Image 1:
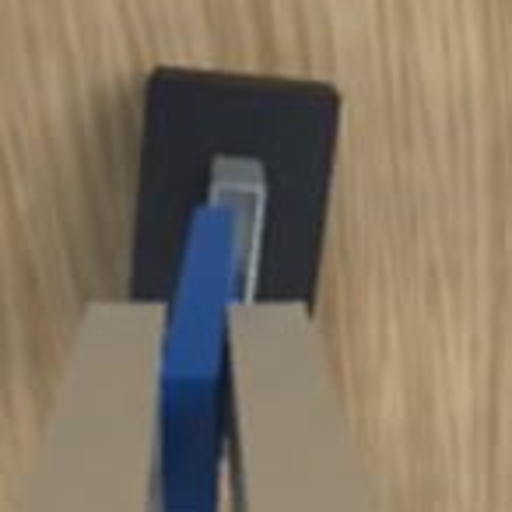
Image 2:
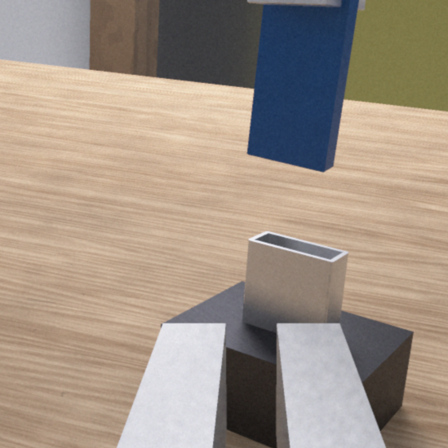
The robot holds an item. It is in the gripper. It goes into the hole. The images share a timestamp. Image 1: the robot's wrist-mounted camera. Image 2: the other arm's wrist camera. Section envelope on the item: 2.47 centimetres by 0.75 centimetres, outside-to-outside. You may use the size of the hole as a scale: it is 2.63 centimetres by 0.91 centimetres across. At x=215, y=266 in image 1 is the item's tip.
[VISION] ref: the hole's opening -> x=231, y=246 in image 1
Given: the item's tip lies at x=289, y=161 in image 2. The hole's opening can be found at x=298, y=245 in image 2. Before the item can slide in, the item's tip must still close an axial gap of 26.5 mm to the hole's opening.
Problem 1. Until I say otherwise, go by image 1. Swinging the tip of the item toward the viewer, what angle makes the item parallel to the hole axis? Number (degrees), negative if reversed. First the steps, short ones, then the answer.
If it were straight, the item would be seen about 18° from end-on
It's seen about 22° from end-on
Its rear end leans 22 - 18 = 4° away from the viewer, so its tip points toward the viewer
Answer: -4
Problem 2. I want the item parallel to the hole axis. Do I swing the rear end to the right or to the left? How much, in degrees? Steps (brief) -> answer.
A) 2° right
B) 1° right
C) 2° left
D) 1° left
Tip at x=215, y=266
50 mm back along its center line: x=198, y=388
If it were straight, that would be at x=211, y=372
The difference has a component of 12.0 px to the left
At about 6.78 px/mm, that's 12.0 / 6.78 = 1.8 mm
Its rear end leans asin(1.8 / 50) = 2° that way, so its tip points to the right
Answer: A
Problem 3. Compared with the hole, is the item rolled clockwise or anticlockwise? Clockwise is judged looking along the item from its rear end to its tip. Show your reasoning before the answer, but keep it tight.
Across its tip, its midline runs from x=196, y=265 to x=234, y=266
Matched to the hole, that would run from x=196, y=264 to x=234, y=268
So it's rolled about 5° anticlockwise
Answer: anticlockwise
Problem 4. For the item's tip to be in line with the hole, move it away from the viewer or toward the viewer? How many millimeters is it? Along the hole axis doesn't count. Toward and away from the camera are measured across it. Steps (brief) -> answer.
Image 1: tip at x=215, y=266, hole at x=231, y=246
Image 2: tip at x=289, y=161, hole at x=298, y=245
Let g be the gap along the axis, d the offset away from image 1's camera, and s the offset to the right in image 1
s ≈ -3.3 mm
In image 1 it looks 3.8 mm out along the axis: 0.29 g + 0.96 d + 0.03 s = 3.8
In image 2 it looks 24.6 mm out along the axis: 0.95 g - 0.11 d + 0.3 s = 24.6
Solving: g = 26.5 mm, d = -3.9 mm
Answer: 3.9 mm away
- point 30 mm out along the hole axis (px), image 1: x=232, y=292
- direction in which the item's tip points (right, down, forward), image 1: [0.07, -0.29, 0.95]
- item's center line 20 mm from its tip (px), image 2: x=298, y=93
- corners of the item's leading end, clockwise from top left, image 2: x=246, y=154, x=257, y=150, x=333, y=167, x=324, y=173
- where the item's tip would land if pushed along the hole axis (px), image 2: x=281, y=245
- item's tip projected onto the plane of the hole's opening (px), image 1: x=217, y=229
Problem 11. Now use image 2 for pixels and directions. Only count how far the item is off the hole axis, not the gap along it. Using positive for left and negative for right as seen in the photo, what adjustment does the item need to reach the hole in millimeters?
-5.0 mm
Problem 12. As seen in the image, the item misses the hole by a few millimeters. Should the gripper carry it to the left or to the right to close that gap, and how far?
To the right, 5.0 mm
